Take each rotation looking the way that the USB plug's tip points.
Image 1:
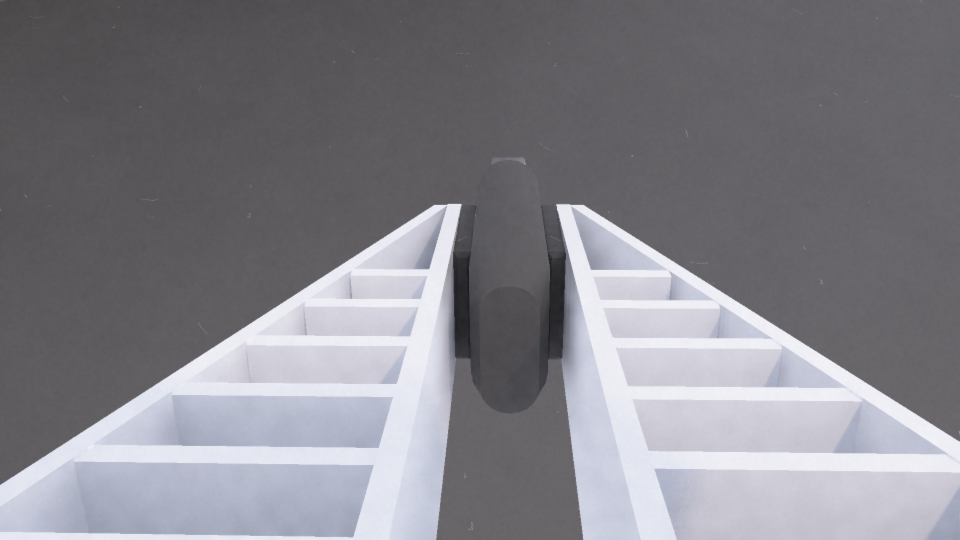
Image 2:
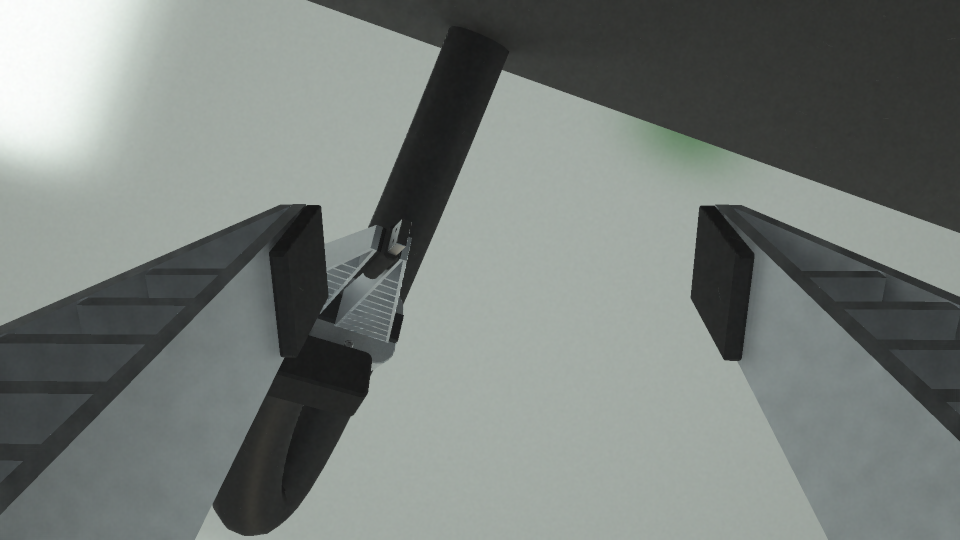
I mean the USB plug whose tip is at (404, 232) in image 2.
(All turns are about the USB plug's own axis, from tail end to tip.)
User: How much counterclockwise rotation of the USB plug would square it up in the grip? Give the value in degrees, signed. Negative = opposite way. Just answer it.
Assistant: -0.4
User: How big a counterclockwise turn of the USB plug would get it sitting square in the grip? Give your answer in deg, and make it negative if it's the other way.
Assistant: -0.4
